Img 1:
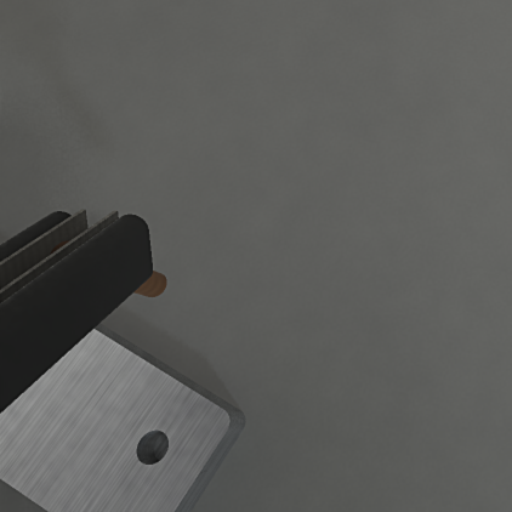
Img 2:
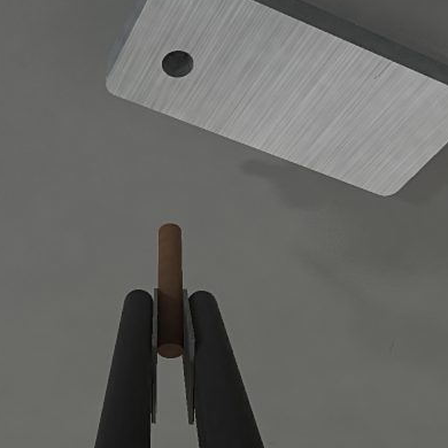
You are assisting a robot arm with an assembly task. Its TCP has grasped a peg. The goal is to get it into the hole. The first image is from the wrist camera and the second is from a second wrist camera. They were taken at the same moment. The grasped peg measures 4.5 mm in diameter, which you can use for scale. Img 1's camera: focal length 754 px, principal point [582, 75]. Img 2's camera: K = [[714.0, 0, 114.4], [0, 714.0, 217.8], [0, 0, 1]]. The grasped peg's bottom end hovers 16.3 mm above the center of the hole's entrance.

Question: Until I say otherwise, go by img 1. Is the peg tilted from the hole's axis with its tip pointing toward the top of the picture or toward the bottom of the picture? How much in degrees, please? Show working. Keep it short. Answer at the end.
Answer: Tip at [154, 284]
10 mm back along its center line: [125, 275]
If it were straight, that would be at [125, 275]
The difference has a component of 0.2 px toward the bottom of the picture
At about 6.33 px/mm, that's 0.2 / 6.33 = 0.0 mm
Its tail end leans asin(0.0 / 10) = 0° that way
So: 0°

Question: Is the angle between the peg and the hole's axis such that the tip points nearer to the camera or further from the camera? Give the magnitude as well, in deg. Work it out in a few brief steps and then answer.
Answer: If it were straight, the peg would be seen about 29° from end-on
It's seen about 29° from end-on
Its tail end leans 29 - 29 = 0°
So: 0°

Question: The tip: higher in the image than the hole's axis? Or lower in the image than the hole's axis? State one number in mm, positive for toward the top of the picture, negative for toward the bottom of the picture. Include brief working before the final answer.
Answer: Tip at [154, 284], hole at [152, 447]
Gap along the axis ≈ 16.3 mm
Pushed straight in, it lands at [194, 298]
Its miss has a component of 155.7 px toward the top of the picture
Scale that way ≈ 5.75 px/mm
Offset = 155.7 / 5.75 = 27.1 mm
So: 27.1
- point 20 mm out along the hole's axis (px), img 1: [92, 451]
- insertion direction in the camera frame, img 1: [-0.02, 0.42, 0.91]
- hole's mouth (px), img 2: [177, 64]
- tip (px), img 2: [170, 231]
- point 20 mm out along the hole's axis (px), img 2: [179, 135]
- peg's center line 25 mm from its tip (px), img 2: [170, 339]
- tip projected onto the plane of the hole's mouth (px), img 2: [169, 173]

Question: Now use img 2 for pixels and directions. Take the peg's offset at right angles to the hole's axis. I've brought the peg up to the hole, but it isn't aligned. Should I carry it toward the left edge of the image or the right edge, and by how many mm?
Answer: The right edge, 1.8 mm

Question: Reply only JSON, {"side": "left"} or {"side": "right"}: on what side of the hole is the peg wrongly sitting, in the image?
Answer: {"side": "left"}
